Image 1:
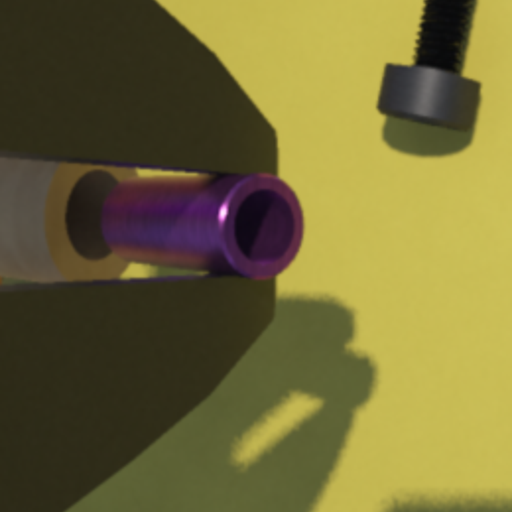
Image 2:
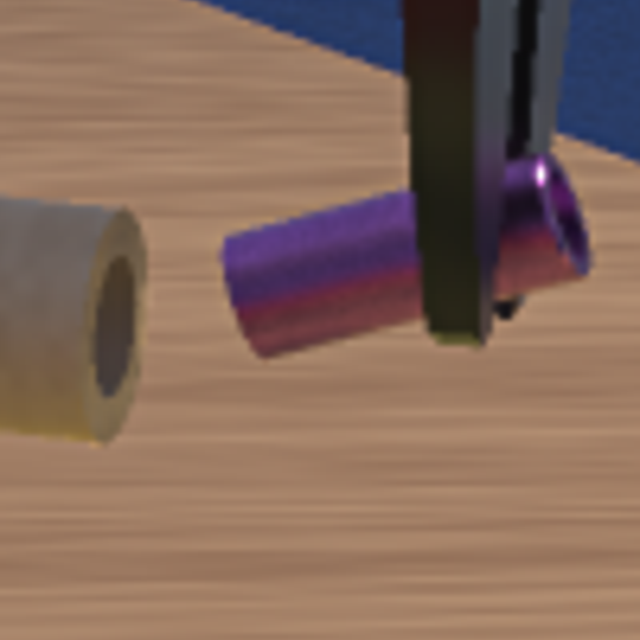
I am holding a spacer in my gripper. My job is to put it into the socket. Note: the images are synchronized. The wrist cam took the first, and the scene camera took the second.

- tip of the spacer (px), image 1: (139, 219)
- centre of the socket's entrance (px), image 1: (97, 215)
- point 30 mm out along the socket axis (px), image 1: (283, 230)
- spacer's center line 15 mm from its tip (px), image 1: (203, 223)
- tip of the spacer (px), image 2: (247, 297)
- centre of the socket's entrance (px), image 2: (115, 326)
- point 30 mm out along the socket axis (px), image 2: (481, 367)
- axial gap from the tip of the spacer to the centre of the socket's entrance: 11 mm
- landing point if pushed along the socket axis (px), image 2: (116, 282)
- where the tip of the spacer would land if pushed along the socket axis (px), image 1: (77, 214)
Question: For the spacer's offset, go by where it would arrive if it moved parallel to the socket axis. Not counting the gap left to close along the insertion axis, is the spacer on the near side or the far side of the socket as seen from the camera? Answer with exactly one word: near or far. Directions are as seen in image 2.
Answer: near
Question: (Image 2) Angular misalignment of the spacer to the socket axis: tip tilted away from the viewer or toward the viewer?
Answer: away
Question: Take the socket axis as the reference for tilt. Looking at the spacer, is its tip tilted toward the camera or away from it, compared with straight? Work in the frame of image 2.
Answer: away
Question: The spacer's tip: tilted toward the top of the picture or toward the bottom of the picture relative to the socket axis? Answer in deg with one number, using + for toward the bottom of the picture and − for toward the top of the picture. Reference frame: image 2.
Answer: 21
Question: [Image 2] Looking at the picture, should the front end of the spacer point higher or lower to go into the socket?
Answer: higher
